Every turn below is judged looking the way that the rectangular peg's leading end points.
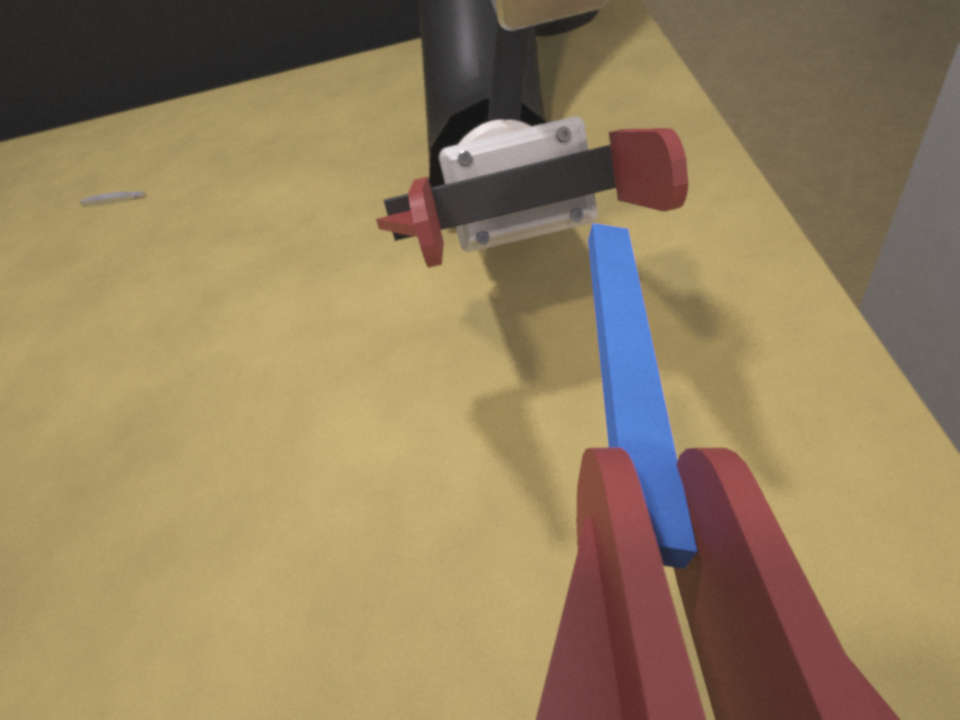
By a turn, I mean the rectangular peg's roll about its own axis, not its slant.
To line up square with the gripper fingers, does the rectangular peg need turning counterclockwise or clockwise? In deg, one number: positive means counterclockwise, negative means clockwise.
6.8
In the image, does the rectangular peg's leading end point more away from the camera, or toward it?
Away
